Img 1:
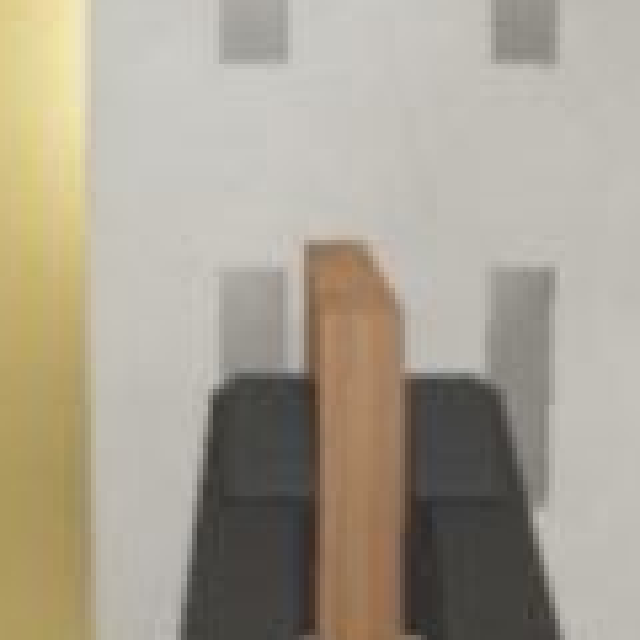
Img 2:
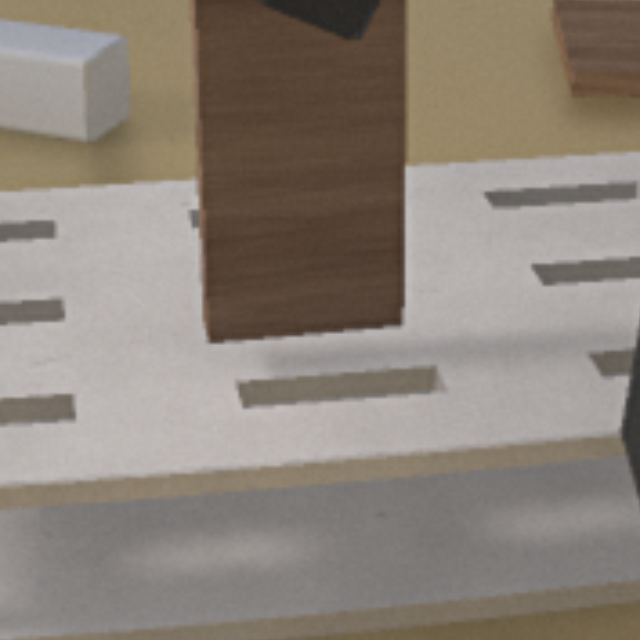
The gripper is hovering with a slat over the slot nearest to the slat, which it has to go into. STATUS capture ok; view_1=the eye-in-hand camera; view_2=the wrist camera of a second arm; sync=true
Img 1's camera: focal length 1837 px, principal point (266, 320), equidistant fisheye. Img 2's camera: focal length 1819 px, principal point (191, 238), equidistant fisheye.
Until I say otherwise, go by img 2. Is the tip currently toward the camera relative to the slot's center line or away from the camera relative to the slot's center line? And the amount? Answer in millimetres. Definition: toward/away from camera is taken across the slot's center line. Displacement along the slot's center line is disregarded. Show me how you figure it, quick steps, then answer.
Tip at (303, 325), slot at (341, 386)
Gap along the axis ≈ 5.1 mm
Pushed straight in, it lands at (302, 359)
Its miss has a component of 26.9 px away from the camera
Scale that way ≈ 3.68 px/mm
Offset = 26.9 / 3.68 = 7.3 mm
So: Away, 7.3 mm
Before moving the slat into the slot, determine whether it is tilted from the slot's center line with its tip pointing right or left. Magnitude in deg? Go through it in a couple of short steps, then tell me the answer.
Tip at (303, 325)
30 mm back along its center line: (299, 111)
If it were straight, that would be at (303, 110)
The difference has a component of 3.5 px left
At about 8.05 px/mm, that's 3.5 / 8.05 = 0.4 mm
Its back end leans asin(0.4 / 30) = 1° that way, so its tip points right
So: Right, 1 degree
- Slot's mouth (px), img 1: (253, 392)
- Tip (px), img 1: (333, 366)
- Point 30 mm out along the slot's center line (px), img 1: (255, 456)
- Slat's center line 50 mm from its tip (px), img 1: (356, 471)
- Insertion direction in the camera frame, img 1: [-0.01, -0.15, 0.99]
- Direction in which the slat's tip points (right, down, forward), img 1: [0.00, -0.13, 0.99]
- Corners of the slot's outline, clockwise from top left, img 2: (235, 381), (435, 365), (448, 391), (242, 408)
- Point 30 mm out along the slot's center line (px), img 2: (344, 170)
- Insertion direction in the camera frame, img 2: [0.02, 0.91, 0.41]
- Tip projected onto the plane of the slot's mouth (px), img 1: (330, 357)
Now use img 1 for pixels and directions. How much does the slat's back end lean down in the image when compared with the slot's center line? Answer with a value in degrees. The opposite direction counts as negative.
-1
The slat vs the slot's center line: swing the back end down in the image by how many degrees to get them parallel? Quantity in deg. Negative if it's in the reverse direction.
1
